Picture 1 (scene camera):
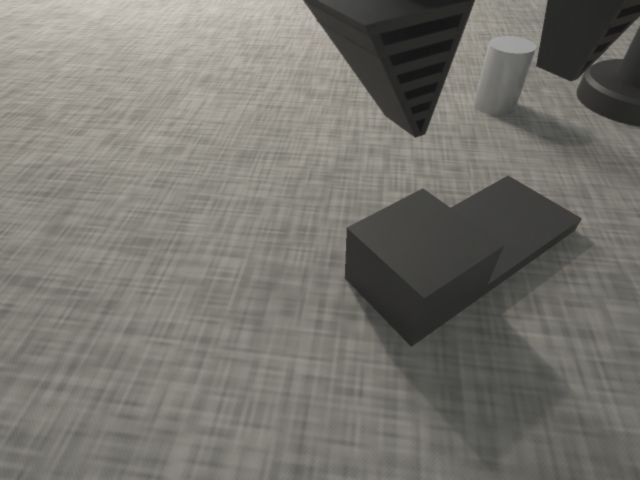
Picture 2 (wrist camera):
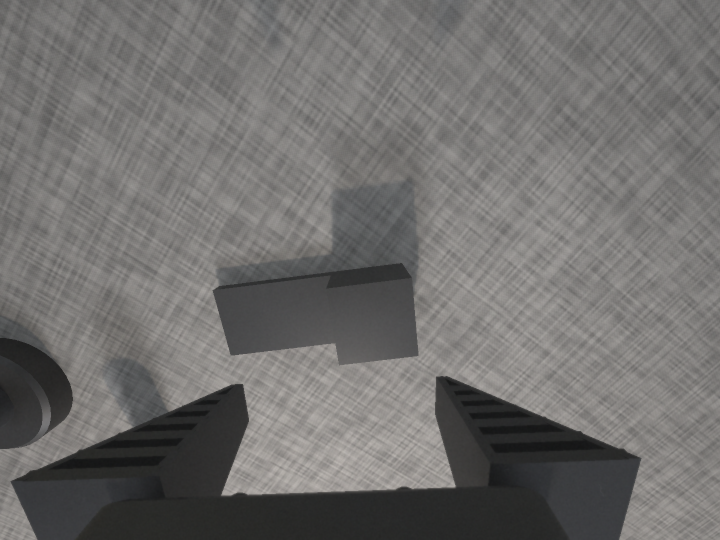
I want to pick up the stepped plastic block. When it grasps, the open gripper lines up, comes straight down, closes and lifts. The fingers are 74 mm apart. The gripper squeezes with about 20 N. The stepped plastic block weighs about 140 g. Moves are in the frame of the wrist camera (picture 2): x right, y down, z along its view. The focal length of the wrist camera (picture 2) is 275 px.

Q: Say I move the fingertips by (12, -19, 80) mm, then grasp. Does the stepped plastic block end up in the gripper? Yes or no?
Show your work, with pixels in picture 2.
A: Open fingertips: (312, 317) and (421, 313)
Their height above the table: 25 mm
Way in: clear.
The fingers overlap it by 15 mm from their tips.
Width at the pads: 54 mm
Once gripped, the pads press on it about 5° from head-on.
Weight: about 140 g
Center of mass: (344, 312), 20 mm horizontally from the middle of where it's gripped
The pads can hold that.
Answer: Yes

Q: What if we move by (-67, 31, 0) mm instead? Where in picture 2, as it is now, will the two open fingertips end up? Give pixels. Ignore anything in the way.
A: (73, 481) and (263, 474)

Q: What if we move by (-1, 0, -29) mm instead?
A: (200, 450) and (459, 441)
